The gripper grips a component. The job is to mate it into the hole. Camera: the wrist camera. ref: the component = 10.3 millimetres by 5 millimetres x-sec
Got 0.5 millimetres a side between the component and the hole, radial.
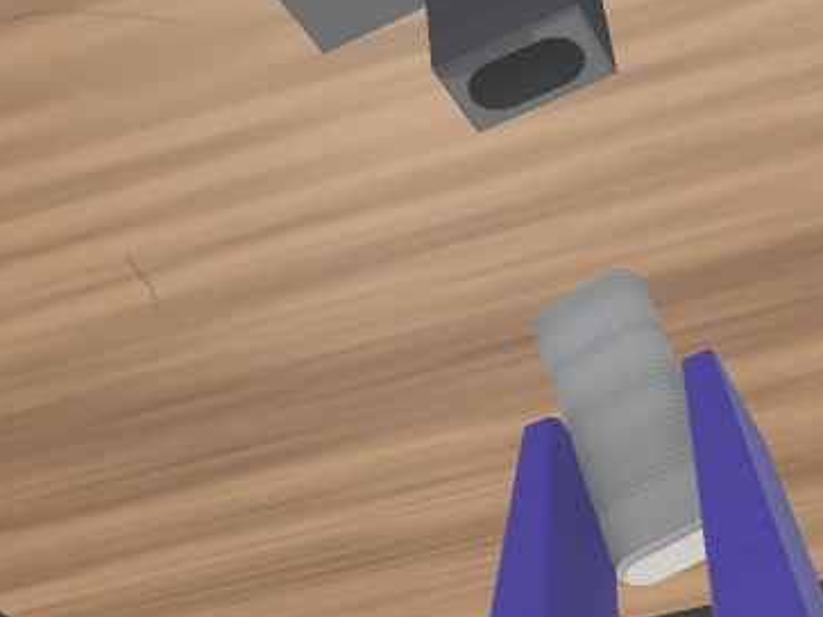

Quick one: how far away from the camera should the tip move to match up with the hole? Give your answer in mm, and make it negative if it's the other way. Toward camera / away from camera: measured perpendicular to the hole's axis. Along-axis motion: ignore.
-7

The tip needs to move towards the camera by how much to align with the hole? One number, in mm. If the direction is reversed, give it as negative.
7

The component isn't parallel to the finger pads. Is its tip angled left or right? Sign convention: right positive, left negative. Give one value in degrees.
-6.4

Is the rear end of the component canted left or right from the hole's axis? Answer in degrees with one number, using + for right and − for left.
8.5

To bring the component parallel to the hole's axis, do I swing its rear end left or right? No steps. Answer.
left

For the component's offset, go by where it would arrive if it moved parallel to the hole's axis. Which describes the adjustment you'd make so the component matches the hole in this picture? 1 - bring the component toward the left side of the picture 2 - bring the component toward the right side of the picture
1

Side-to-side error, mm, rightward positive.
2 mm

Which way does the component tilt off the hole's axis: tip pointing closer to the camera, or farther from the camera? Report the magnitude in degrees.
farther, 3.5 deg

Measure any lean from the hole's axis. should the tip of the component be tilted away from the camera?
no

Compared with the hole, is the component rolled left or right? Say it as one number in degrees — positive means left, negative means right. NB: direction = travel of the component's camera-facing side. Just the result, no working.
1.5

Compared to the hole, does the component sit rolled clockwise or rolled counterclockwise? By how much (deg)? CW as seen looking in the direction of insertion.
counterclockwise, 1.5 deg

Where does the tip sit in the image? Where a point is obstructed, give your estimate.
(586, 301)

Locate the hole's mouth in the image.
(526, 74)

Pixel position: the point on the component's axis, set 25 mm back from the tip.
(677, 540)

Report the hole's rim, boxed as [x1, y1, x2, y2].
[467, 37, 585, 110]

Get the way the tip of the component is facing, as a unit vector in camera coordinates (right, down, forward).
[-0.25, -0.72, 0.64]

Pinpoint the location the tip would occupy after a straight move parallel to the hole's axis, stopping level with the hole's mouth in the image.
(557, 128)

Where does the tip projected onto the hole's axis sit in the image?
(553, 250)
